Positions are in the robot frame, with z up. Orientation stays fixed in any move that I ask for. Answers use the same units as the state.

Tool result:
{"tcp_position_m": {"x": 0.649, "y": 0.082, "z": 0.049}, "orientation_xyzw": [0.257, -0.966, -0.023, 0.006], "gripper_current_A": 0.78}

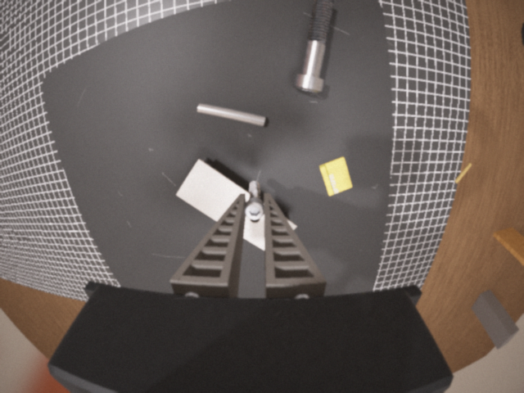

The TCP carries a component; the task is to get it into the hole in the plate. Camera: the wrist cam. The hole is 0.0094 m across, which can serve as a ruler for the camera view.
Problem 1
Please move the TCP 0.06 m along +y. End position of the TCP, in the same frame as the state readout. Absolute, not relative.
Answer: {"x": 0.649, "y": 0.142, "z": 0.049}
